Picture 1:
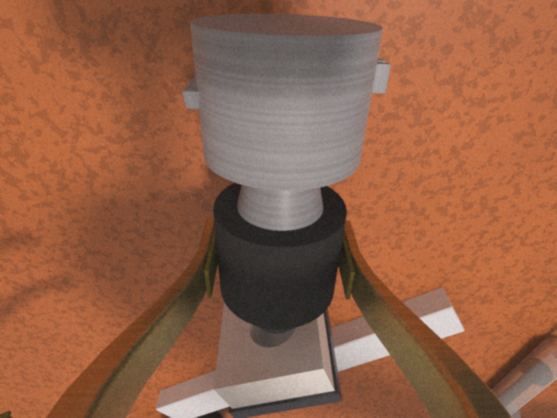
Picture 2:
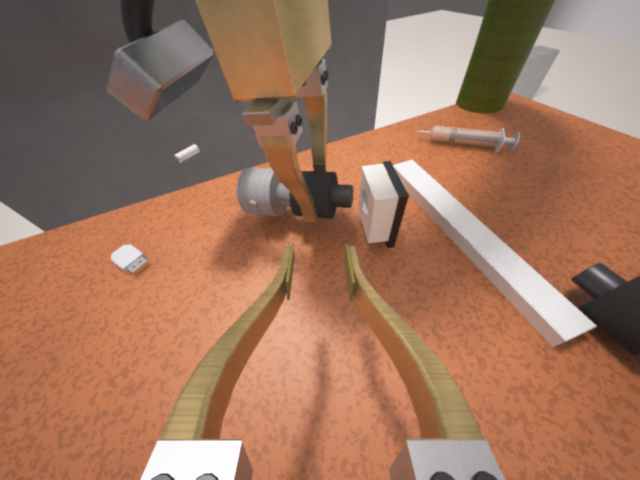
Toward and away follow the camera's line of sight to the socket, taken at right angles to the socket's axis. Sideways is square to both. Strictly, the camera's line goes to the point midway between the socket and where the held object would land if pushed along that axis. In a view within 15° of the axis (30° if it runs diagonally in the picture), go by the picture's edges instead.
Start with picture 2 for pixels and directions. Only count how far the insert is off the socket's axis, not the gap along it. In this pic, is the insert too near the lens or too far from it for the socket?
Too far
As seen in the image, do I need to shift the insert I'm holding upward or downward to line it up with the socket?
downward
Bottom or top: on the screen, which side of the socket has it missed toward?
top
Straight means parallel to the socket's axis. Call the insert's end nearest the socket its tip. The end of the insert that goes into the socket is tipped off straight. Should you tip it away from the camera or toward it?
away
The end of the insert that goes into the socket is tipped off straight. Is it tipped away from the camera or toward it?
toward
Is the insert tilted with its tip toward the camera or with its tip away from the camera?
It's tilted 18° with its tip toward the camera.
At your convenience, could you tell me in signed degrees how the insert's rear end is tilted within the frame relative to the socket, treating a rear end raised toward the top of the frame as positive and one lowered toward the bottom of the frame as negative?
+10°
